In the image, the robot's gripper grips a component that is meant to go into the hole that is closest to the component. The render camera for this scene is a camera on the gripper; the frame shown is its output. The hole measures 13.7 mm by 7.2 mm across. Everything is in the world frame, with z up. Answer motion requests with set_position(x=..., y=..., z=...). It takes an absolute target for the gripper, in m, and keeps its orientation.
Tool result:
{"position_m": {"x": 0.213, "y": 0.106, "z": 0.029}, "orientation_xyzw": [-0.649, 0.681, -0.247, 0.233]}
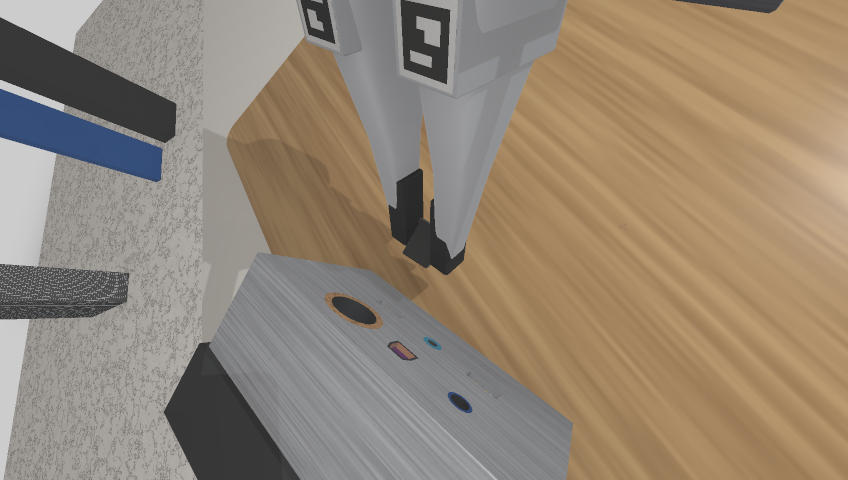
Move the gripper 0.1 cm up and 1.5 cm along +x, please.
set_position(x=0.228, y=0.106, z=0.030)
